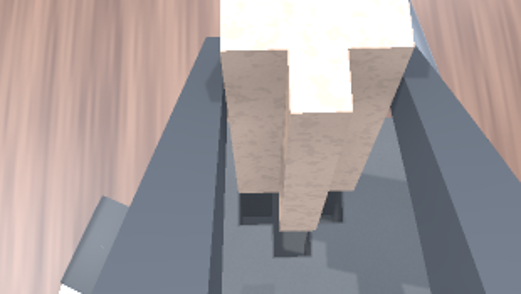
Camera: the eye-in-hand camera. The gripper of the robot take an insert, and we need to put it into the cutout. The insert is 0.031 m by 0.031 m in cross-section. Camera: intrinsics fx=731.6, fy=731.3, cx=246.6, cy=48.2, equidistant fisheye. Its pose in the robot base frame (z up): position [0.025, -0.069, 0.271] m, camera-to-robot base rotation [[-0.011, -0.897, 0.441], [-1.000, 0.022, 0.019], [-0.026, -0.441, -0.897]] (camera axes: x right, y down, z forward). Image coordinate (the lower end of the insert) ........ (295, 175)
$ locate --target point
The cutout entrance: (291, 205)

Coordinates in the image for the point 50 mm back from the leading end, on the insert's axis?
(305, 107)
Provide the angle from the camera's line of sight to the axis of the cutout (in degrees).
14°
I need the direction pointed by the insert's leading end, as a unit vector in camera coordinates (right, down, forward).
[0.02, 0.44, 0.90]
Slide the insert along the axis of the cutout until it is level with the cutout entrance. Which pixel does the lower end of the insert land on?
(291, 208)
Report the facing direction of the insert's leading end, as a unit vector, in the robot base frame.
[0.00, 0.00, -1.00]
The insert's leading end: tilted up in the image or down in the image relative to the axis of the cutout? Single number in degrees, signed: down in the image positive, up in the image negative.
0
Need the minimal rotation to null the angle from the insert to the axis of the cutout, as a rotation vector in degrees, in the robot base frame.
[0, 0, 0]
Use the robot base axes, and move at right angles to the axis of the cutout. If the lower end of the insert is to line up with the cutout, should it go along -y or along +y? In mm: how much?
0 mm
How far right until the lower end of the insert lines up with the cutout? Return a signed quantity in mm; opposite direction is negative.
0
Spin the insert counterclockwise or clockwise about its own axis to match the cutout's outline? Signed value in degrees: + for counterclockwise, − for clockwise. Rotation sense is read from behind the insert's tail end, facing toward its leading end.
0
